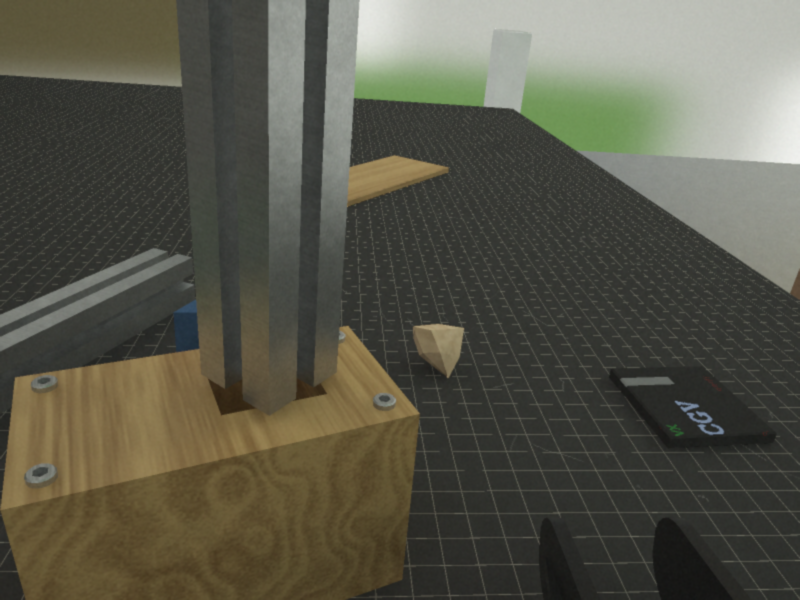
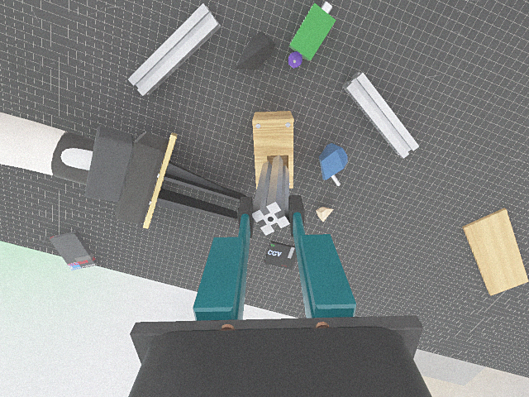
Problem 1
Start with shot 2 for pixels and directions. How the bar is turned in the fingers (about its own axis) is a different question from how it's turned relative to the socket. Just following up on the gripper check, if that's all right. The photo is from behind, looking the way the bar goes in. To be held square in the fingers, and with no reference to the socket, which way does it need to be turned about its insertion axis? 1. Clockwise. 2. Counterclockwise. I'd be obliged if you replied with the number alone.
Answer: 1
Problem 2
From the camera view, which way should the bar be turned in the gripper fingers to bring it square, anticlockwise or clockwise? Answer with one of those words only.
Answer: clockwise
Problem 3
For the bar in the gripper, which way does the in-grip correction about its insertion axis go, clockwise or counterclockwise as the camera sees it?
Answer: clockwise
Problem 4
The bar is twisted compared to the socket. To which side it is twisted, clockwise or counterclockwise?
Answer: Counterclockwise
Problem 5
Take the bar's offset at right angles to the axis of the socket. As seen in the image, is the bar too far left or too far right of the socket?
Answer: Too far left
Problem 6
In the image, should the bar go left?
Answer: No
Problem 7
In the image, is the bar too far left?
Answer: Yes
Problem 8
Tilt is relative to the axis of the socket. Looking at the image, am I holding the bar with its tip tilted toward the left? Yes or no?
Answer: No
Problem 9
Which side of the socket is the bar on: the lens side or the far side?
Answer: the far side
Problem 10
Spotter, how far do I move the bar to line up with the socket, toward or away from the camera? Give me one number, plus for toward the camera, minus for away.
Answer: +1.1 mm
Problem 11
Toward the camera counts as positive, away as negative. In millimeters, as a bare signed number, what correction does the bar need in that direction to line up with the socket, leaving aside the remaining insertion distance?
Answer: 1.1
